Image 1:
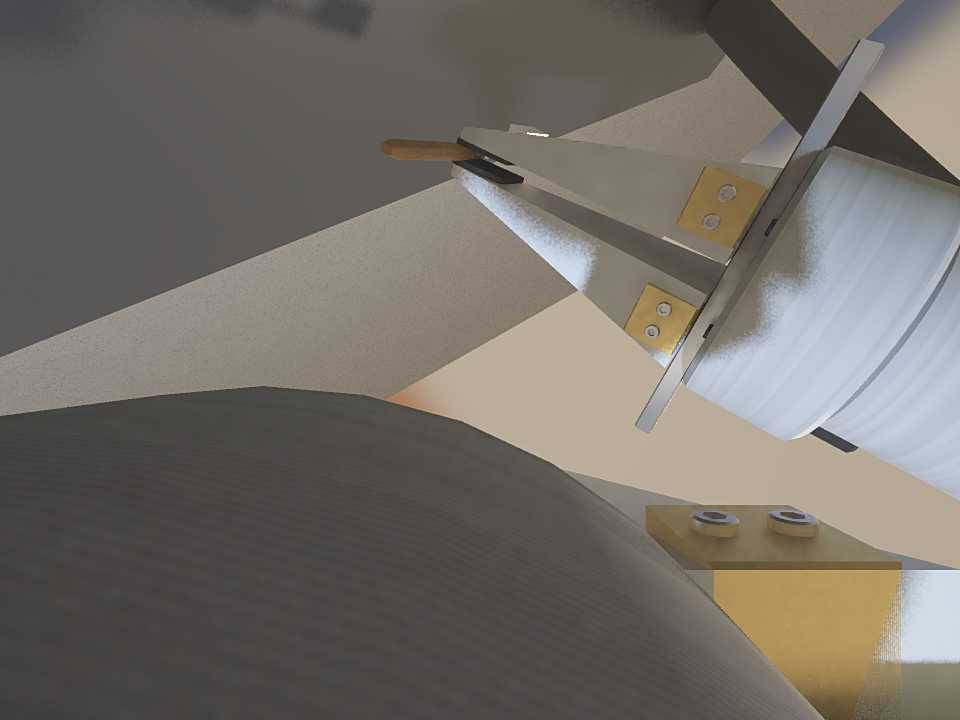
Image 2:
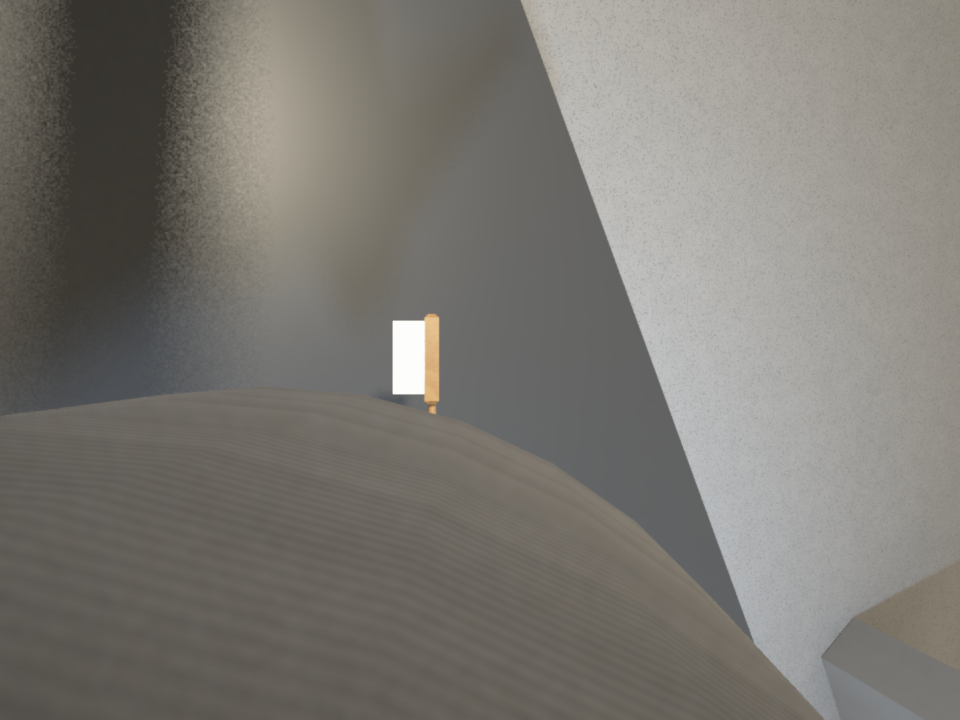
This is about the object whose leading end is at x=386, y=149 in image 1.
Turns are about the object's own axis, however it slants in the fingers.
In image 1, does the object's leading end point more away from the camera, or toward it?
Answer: toward
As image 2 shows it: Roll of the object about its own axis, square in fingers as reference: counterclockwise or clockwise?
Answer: counterclockwise
